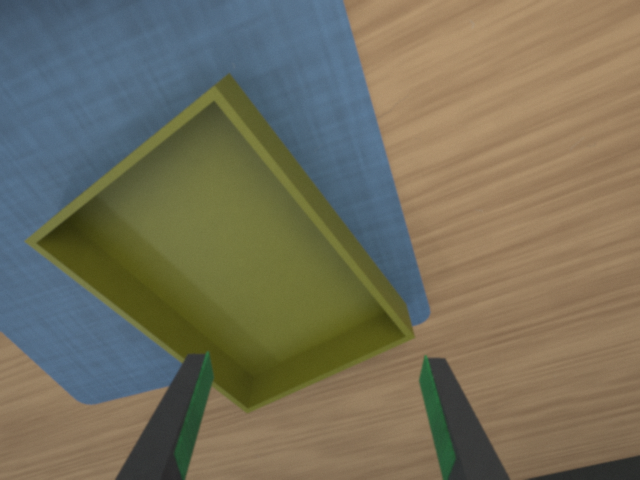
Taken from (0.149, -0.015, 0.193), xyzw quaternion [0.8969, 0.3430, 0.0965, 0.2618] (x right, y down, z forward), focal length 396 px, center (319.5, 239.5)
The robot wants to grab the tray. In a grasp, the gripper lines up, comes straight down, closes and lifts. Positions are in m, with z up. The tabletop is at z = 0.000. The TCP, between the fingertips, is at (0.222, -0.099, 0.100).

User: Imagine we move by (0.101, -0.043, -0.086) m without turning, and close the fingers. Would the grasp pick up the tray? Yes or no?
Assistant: No

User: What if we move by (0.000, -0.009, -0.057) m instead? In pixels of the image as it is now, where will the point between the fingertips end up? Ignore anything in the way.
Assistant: (305, 279)

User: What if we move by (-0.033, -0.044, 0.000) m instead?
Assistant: (168, 386)
